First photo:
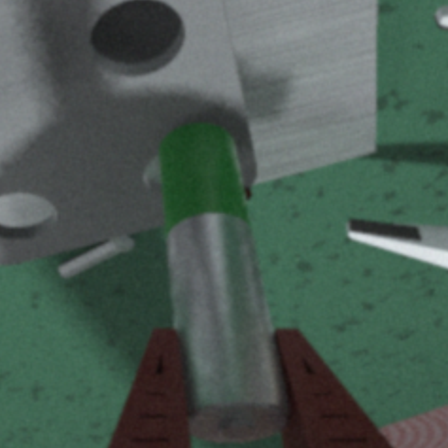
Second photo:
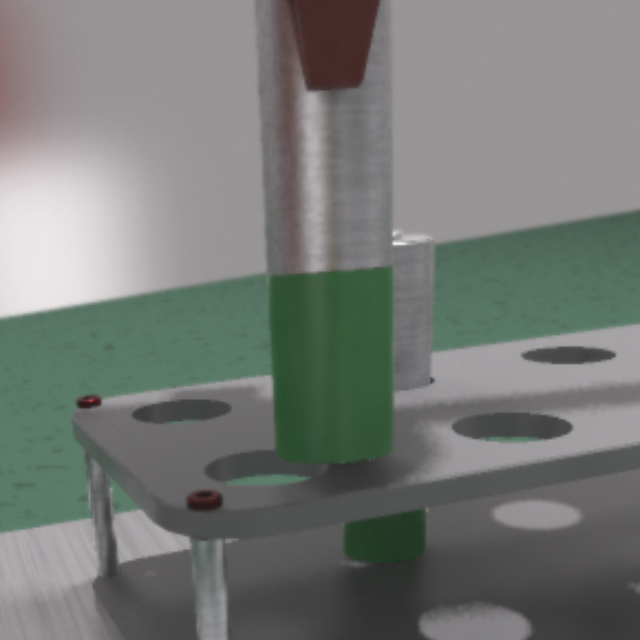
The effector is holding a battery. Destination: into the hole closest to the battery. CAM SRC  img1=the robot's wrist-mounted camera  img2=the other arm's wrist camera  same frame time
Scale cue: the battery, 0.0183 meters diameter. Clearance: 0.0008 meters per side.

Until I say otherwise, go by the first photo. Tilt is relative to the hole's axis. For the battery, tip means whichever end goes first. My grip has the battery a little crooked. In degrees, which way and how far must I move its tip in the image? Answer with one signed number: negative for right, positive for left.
5°

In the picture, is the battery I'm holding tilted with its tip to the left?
No

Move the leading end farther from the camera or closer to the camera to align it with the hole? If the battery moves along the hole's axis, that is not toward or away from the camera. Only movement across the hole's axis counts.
Farther

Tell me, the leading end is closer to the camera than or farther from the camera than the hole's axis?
Closer

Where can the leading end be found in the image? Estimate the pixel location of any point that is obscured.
[196, 148]

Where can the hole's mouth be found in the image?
[182, 172]

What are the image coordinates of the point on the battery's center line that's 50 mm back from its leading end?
[224, 342]

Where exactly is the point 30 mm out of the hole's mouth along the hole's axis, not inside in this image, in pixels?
[207, 272]

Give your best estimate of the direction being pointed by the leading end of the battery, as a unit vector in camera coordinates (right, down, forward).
[0.00, -0.71, 0.70]

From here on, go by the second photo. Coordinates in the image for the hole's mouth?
[266, 466]

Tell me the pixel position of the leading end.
[334, 453]

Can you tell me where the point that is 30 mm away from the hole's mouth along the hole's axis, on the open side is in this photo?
[258, 265]

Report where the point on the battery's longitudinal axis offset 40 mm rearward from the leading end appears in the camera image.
[327, 170]

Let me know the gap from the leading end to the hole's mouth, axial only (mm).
1.9 mm

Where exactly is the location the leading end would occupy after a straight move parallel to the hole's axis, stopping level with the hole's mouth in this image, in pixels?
[334, 465]

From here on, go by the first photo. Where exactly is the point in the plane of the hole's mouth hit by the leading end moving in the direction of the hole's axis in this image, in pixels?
[194, 143]

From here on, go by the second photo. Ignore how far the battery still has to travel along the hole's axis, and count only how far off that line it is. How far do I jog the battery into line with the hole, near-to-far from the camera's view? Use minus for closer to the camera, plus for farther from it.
+1.0 mm

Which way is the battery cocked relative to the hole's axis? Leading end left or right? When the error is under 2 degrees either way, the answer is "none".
none
